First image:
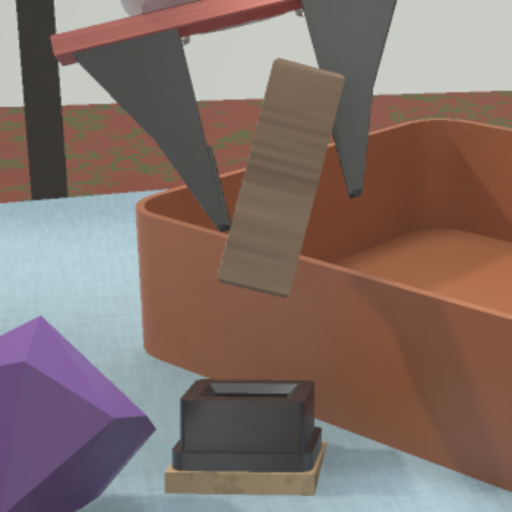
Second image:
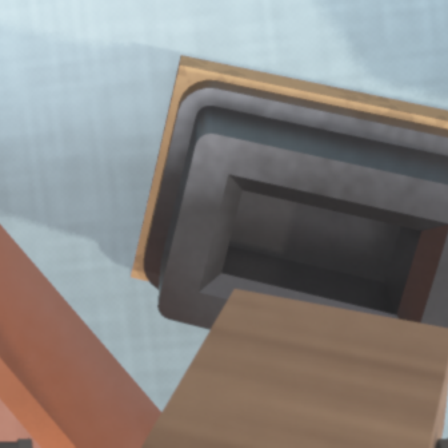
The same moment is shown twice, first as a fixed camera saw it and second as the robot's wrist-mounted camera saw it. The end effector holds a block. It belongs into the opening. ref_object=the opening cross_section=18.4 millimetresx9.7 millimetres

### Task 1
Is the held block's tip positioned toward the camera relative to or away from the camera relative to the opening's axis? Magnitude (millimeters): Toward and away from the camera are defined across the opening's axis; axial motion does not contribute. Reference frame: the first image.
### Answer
Toward, 1.1 mm
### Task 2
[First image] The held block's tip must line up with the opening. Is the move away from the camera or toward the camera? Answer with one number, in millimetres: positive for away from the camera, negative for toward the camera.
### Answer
1.1
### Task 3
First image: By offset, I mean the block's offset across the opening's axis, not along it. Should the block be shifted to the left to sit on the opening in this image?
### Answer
Yes
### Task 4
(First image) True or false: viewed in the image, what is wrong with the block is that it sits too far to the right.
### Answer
True
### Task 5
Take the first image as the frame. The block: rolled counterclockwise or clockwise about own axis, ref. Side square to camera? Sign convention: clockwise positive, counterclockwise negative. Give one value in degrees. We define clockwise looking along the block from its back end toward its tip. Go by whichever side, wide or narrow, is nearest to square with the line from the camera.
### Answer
-2.3
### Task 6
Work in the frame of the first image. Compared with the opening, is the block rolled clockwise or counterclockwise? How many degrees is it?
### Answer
Counterclockwise, 9.7°
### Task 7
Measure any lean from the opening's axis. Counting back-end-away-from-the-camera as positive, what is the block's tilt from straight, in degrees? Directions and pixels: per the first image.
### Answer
4.2 degrees
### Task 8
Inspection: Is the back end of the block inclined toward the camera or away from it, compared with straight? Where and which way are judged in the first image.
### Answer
The back end is inclined 4.2° away from the camera.
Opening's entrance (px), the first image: (248, 390)
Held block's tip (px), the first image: (252, 288)
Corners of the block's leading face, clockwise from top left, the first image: (220, 279), (283, 294), (284, 297), (220, 282)
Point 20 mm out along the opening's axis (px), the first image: (248, 310)
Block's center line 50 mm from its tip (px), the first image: (303, 92)
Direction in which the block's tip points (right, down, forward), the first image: [-0.25, 0.97, -0.03]
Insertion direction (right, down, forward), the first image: [-0.01, 1.00, 0.08]
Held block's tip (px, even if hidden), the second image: (338, 351)
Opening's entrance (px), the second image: (321, 259)
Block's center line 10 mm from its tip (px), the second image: (316, 407)
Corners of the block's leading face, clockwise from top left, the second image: (246, 295), (443, 332), (434, 410), (242, 369)
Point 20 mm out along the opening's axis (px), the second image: (341, 337)
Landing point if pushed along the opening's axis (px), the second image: (312, 248)
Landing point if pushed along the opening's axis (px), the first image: (252, 391)
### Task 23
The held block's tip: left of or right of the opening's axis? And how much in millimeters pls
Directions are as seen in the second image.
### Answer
Left, 0.6 mm
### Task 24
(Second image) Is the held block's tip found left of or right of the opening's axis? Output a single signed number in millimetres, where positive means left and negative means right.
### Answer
0.6
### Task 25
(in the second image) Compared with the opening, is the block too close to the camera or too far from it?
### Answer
Too close
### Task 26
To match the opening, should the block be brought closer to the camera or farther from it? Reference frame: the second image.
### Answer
Farther
